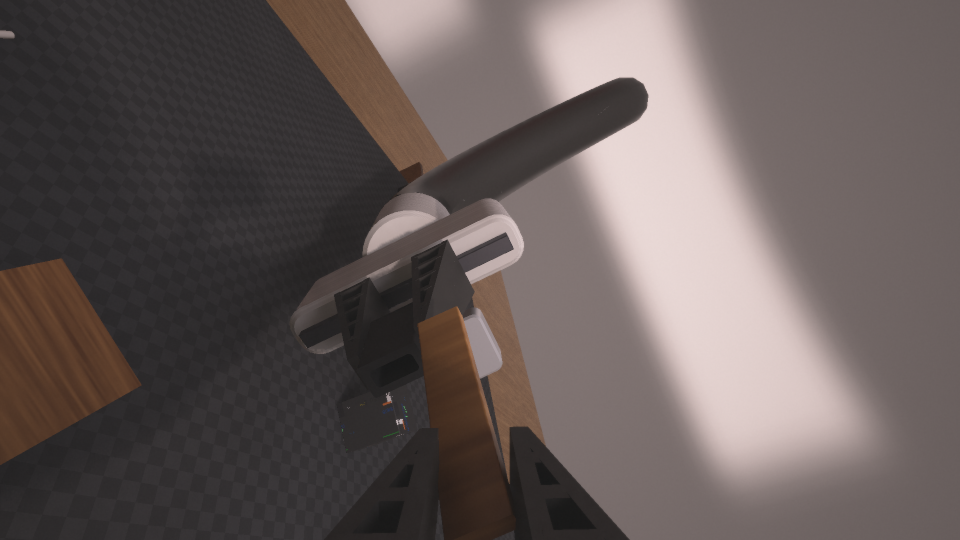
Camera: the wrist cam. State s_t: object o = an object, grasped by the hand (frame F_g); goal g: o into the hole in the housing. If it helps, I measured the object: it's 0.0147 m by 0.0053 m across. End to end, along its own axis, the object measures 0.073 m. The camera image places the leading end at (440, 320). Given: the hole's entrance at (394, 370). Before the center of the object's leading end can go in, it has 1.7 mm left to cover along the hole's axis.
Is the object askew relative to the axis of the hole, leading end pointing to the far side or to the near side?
near side
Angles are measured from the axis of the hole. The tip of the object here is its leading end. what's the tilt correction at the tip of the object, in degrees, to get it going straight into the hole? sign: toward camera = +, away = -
-9°
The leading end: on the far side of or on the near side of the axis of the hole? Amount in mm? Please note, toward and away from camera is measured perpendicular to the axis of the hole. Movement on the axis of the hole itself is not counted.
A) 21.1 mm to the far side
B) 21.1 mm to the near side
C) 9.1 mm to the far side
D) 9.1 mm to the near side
B
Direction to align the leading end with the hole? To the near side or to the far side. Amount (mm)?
far side, 21.1 mm
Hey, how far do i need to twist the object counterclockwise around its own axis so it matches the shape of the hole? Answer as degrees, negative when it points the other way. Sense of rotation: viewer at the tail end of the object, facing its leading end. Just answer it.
2
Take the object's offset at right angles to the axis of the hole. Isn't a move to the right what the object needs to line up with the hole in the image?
No
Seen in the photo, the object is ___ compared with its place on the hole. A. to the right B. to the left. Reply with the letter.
A
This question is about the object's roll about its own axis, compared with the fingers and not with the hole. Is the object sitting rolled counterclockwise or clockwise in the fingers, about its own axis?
counterclockwise
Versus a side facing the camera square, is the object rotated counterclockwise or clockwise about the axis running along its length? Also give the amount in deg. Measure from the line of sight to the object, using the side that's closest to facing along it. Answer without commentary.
counterclockwise, 15°
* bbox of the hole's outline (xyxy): [367, 352, 420, 388]
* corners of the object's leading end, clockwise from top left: (416, 323), (457, 305), (463, 317), (423, 334)
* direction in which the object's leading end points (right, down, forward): [-0.19, -0.48, 0.85]
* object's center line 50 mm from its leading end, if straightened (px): (443, 413)
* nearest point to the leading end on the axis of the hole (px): (394, 373)
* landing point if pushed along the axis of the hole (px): (440, 318)
